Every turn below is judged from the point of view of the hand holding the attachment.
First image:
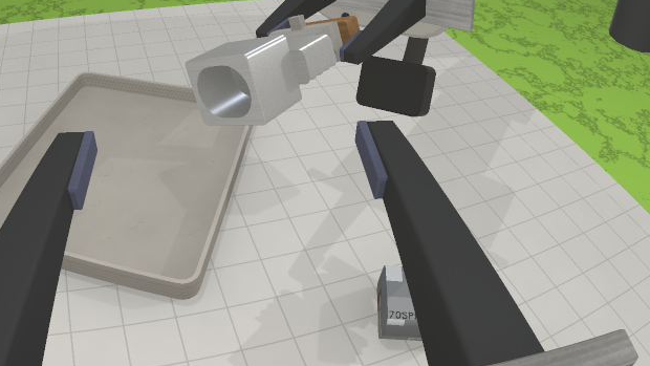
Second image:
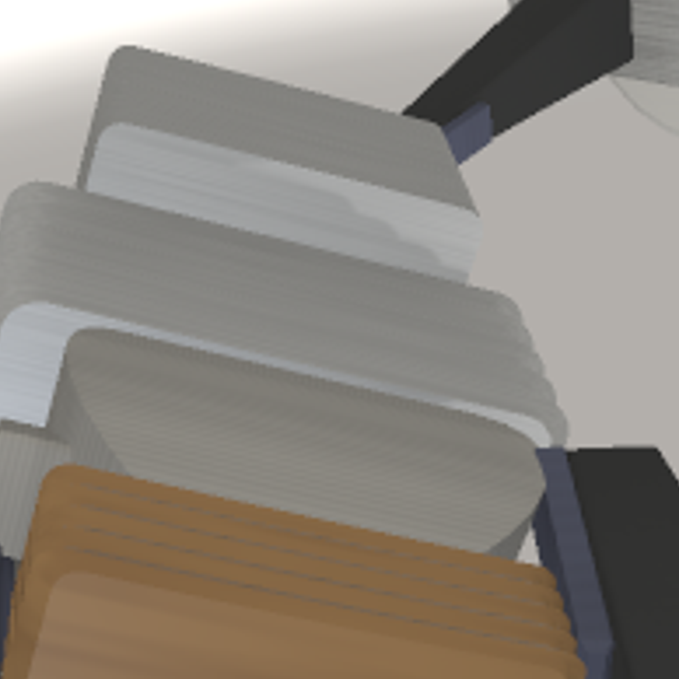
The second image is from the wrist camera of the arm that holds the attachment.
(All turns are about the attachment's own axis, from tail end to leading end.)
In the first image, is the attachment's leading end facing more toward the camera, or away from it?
Toward
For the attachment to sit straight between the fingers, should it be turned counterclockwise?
Yes
